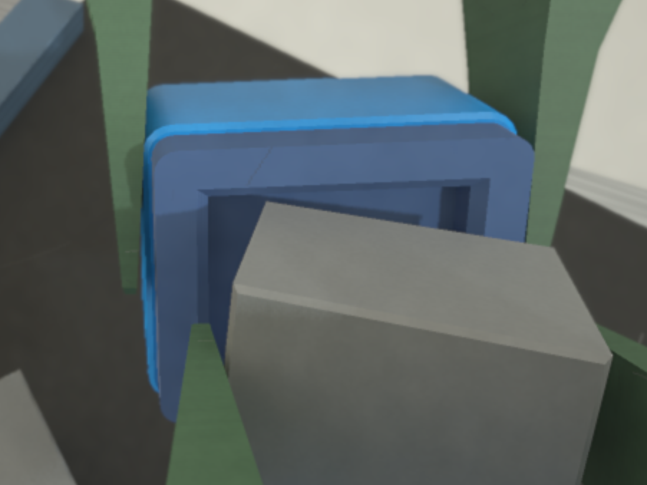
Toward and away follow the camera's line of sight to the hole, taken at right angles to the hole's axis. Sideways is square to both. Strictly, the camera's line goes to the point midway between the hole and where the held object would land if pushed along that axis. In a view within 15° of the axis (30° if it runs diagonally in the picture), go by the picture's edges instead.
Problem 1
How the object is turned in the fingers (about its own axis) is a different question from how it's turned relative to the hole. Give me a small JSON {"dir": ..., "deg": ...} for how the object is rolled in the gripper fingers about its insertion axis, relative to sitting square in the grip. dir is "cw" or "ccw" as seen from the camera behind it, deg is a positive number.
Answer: {"dir": "cw", "deg": 6}

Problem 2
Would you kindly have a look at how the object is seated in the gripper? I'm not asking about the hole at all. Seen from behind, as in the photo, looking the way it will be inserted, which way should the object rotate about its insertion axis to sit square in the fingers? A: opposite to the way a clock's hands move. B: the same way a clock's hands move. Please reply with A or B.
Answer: A

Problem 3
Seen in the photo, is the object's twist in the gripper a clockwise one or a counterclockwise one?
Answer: It's a clockwise twist.

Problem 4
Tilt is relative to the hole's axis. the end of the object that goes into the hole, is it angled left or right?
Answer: right

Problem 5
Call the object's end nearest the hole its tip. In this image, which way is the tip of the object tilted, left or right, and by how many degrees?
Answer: Right, 14 degrees

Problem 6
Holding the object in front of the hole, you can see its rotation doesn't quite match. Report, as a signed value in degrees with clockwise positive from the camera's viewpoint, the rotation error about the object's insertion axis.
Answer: +5 degrees

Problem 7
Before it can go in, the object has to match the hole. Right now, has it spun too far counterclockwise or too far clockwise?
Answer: clockwise

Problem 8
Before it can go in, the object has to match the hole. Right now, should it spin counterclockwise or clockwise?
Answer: counterclockwise

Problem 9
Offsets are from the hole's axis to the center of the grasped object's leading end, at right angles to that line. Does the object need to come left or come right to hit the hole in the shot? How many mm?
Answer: Left, 4.4 mm

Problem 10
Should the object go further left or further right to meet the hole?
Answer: left

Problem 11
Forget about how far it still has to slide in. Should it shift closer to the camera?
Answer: Yes

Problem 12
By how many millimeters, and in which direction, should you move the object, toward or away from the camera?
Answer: 3.9 mm toward the camera

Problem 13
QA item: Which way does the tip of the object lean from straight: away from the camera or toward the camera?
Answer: The tip leans 13° away from the camera.

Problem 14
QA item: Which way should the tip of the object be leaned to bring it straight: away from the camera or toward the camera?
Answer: The tip should be leaned 13° toward the camera.
